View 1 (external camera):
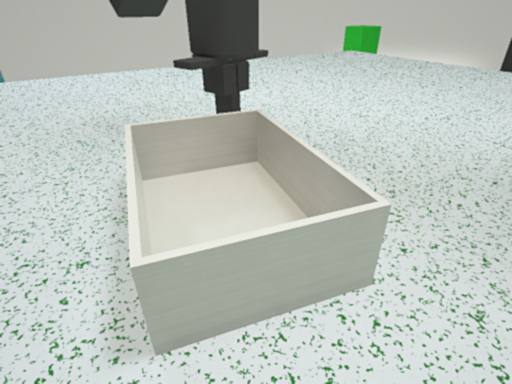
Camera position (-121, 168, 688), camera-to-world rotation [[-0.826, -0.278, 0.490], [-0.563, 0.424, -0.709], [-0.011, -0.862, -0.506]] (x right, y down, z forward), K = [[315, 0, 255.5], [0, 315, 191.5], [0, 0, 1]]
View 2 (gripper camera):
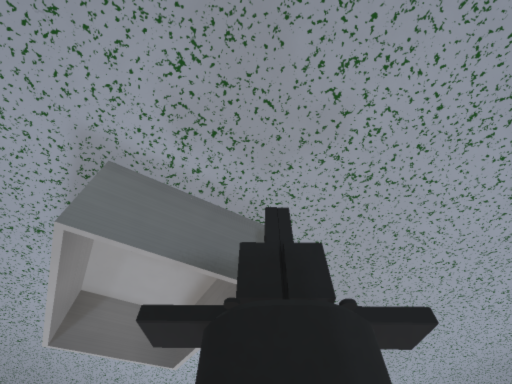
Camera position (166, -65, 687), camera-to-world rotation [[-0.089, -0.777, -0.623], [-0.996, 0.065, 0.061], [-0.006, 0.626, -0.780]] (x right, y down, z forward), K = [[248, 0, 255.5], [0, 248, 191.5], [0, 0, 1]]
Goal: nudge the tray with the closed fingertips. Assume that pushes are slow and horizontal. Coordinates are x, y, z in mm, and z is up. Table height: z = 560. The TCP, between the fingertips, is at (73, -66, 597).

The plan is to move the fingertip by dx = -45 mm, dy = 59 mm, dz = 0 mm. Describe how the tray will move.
It slides along with almost no turn.

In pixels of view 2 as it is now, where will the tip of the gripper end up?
(187, 277)

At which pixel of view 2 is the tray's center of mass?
(152, 280)

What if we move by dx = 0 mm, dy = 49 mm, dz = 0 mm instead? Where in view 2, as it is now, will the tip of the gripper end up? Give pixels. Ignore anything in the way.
(184, 228)

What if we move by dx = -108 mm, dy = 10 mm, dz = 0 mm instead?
(268, 319)

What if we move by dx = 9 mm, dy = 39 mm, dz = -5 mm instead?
(199, 209)

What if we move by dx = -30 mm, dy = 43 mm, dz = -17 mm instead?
(210, 240)

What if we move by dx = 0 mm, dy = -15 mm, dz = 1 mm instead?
(305, 223)

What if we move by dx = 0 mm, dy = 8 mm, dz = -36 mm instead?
(260, 182)
